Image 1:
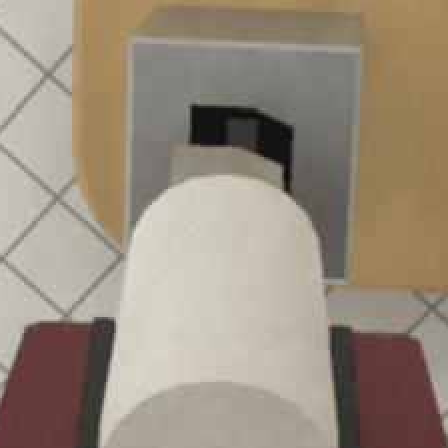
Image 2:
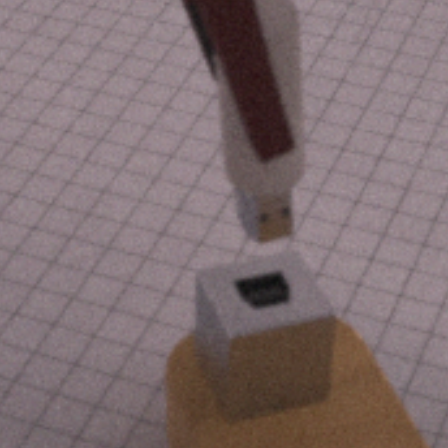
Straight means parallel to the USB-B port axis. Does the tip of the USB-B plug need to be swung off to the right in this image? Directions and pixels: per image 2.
No.
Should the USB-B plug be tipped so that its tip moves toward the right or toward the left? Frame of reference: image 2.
Its tip should move toward the left.
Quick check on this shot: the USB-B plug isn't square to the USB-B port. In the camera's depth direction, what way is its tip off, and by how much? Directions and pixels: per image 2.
Away from the camera, 6°
